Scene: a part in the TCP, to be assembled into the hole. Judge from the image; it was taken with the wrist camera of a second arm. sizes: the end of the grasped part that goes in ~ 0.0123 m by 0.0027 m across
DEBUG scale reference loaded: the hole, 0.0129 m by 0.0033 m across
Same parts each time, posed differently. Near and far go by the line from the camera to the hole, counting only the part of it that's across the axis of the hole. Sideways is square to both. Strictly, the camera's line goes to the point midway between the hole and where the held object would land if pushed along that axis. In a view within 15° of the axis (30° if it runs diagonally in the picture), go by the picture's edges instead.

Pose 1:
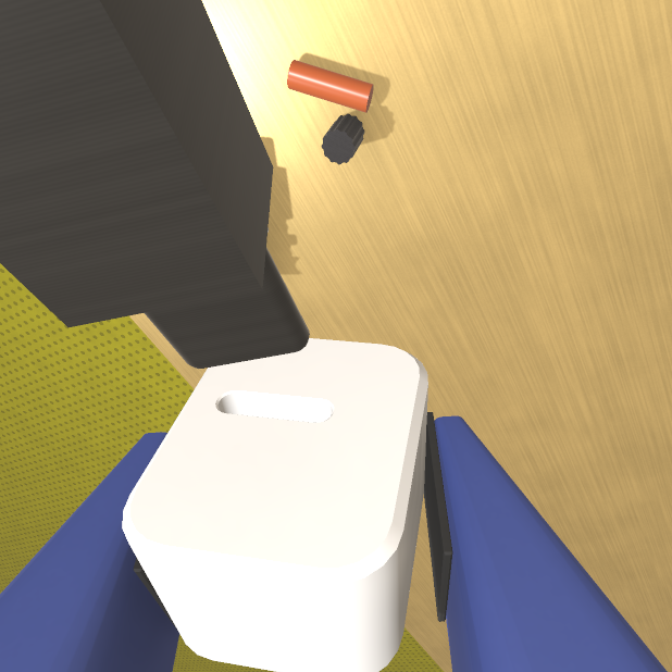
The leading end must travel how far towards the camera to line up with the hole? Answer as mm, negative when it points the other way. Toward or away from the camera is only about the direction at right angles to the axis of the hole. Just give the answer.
-2

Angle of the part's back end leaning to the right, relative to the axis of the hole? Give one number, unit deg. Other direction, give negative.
-14.6

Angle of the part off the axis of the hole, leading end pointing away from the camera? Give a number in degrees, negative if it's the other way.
11.3

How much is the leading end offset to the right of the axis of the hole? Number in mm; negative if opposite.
-1

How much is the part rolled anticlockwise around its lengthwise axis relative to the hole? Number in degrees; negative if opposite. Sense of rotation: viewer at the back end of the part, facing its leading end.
10.9

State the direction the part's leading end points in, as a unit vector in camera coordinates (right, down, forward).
[0.22, 0.53, 0.82]

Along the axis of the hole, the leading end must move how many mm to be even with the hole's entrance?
10 mm

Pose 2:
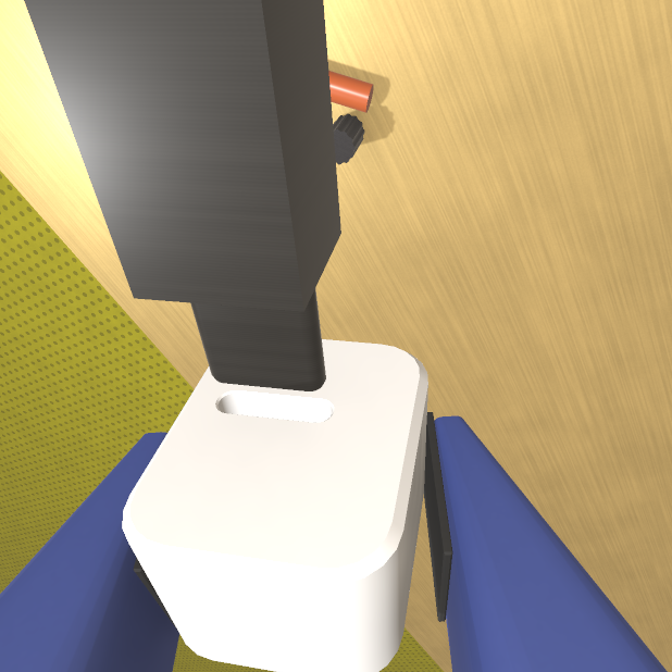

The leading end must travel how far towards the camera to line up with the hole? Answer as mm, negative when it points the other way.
0

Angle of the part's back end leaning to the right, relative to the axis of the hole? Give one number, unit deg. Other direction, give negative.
0.0

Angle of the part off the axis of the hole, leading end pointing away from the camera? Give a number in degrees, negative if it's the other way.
0.0

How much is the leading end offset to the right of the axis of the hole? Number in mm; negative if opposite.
0

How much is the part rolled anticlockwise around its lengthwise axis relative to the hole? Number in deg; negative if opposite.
0.0

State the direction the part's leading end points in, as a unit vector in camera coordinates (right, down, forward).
[0.03, 0.74, 0.67]

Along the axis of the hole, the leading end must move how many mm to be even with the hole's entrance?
4 mm

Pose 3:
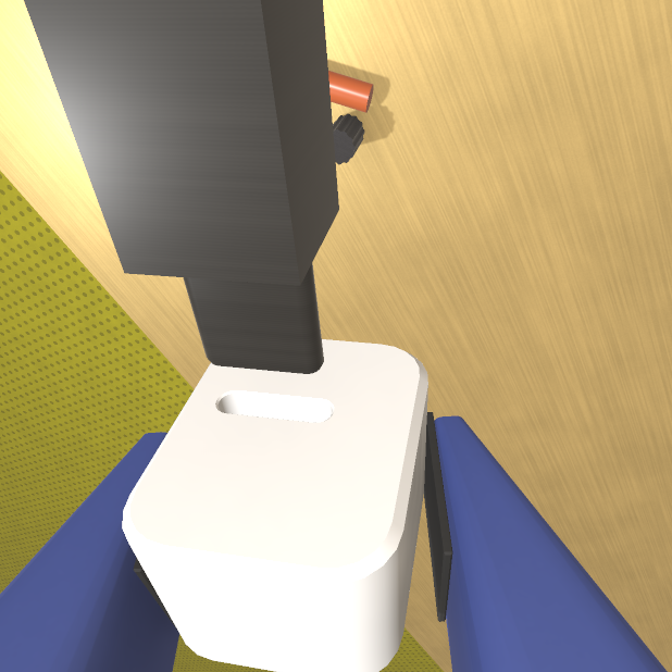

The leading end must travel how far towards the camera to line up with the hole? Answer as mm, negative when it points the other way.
0

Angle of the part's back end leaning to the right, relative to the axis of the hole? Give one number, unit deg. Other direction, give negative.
-0.1

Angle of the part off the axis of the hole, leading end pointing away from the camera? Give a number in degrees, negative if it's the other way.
-0.1

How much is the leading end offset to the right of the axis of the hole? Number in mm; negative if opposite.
0

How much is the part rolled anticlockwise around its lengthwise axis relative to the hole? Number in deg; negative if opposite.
0.0

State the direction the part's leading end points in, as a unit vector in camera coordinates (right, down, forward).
[0.03, 0.74, 0.67]

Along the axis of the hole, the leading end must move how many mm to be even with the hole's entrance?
6 mm

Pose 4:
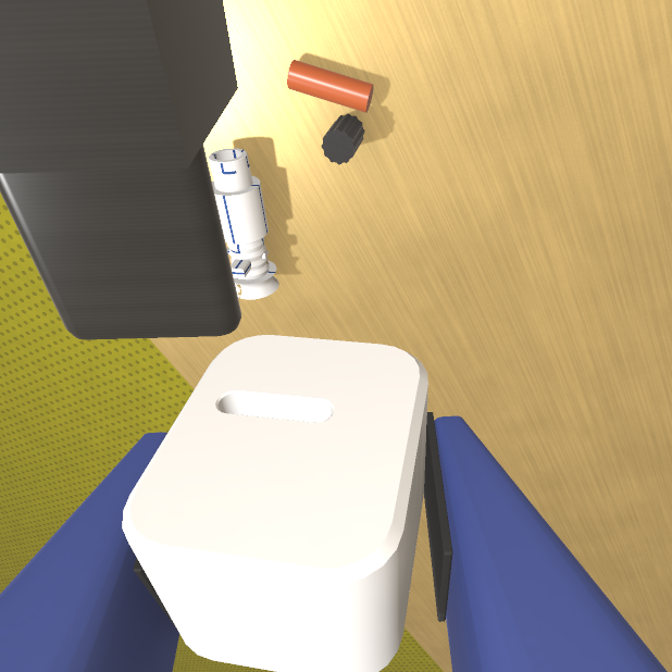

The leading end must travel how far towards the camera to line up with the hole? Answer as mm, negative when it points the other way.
-10

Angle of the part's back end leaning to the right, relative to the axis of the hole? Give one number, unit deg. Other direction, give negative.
0.0

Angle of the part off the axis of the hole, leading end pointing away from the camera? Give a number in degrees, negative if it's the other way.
0.0

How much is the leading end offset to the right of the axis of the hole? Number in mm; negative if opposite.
-8

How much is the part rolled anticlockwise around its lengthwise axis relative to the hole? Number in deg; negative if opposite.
10.3

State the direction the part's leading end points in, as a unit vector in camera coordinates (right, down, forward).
[0.03, 0.74, 0.67]

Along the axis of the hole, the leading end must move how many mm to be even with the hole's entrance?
19 mm

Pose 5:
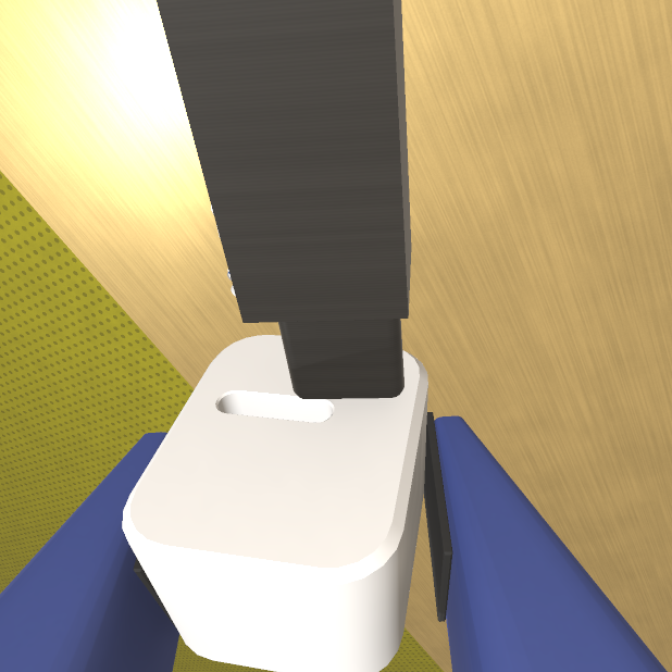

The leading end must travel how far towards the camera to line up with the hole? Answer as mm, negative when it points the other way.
0

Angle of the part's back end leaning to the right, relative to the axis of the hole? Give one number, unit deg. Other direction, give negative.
-2.2

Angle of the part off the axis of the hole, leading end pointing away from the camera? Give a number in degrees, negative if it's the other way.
-2.4

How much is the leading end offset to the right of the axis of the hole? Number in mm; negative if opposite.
8

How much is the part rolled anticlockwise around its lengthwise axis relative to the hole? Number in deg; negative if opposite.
6.5

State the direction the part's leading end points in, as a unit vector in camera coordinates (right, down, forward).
[0.08, 0.76, 0.64]

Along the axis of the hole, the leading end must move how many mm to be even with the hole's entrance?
0 mm

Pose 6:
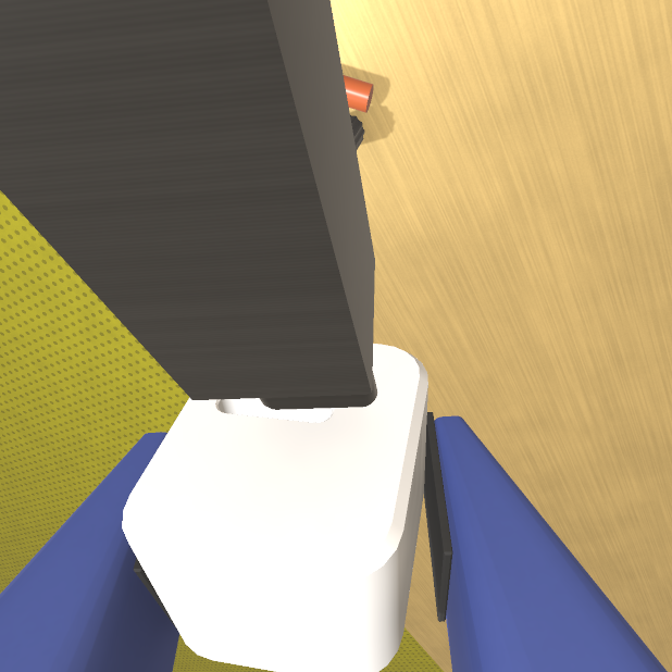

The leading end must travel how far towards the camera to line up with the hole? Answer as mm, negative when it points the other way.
-2

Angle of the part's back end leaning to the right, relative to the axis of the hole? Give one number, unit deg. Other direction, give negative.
-9.0

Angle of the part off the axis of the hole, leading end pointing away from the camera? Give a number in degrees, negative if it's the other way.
19.8

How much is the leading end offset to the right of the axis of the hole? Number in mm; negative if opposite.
5

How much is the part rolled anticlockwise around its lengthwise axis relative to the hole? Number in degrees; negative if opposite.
7.6

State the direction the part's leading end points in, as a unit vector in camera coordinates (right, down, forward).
[0.11, 0.45, 0.89]

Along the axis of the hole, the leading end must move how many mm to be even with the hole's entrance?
2 mm

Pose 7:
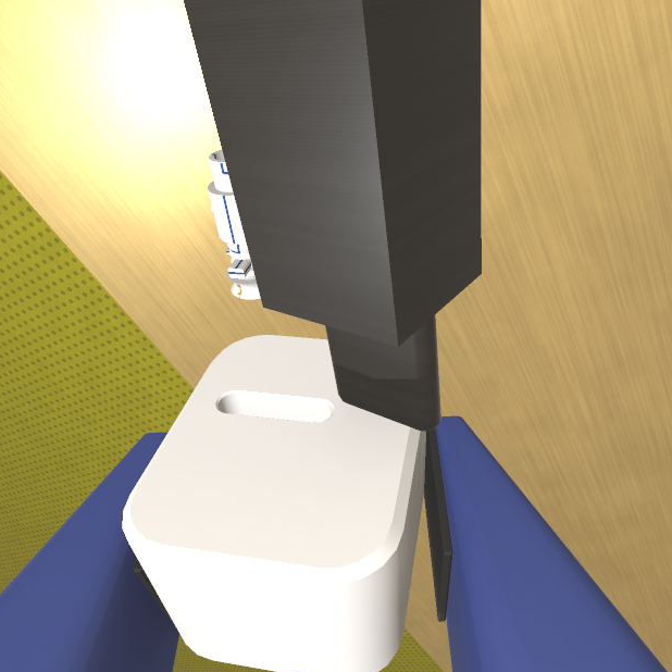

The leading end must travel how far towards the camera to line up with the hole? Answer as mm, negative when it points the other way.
-4

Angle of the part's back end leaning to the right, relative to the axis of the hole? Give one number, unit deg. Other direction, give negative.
-3.9

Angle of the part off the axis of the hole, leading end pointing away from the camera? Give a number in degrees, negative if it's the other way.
-5.7

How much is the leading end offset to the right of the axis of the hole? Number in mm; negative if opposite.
12

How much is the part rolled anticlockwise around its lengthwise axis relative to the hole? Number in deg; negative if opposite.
-25.4

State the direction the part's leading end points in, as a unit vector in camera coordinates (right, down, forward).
[0.11, 0.79, 0.60]

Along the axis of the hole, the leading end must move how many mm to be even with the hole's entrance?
2 mm

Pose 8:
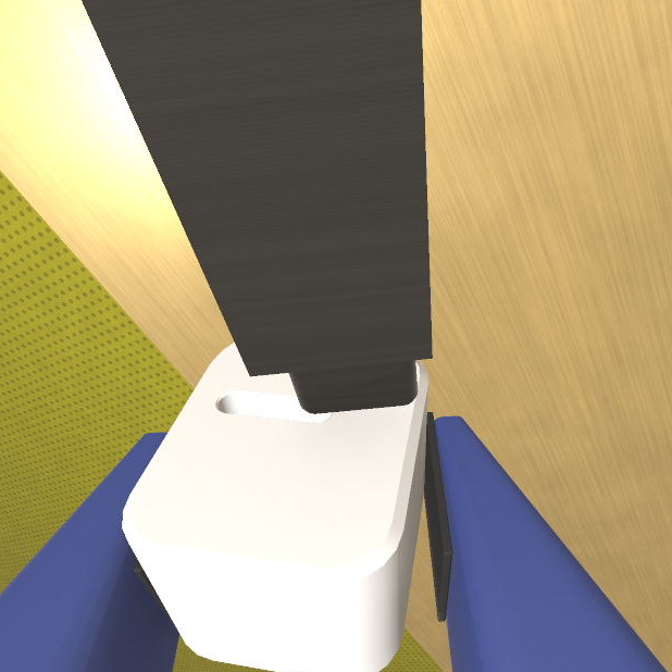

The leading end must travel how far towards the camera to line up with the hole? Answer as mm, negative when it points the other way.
-3

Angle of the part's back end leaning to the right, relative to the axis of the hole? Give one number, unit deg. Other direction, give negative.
-5.8

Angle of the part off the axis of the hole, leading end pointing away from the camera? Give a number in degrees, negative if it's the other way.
10.6

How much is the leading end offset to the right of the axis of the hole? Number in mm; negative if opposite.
9

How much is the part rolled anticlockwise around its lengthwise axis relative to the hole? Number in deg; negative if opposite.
12.1

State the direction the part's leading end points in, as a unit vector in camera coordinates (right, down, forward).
[0.10, 0.59, 0.80]

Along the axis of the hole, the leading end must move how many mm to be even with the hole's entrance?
2 mm
